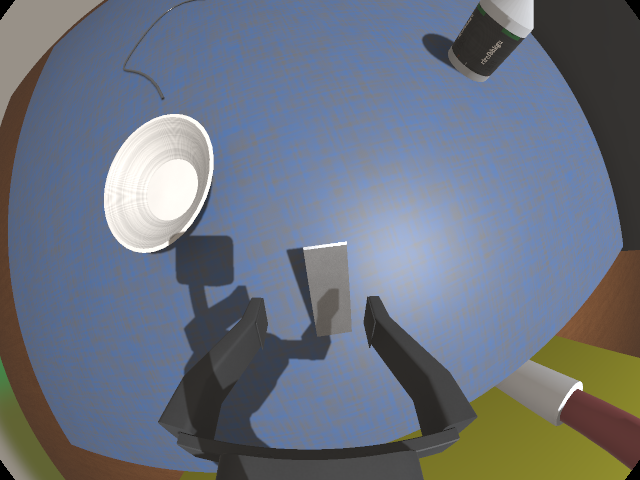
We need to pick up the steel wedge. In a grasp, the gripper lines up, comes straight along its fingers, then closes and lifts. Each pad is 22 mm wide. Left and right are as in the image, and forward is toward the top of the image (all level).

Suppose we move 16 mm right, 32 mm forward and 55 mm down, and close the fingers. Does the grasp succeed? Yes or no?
Yes
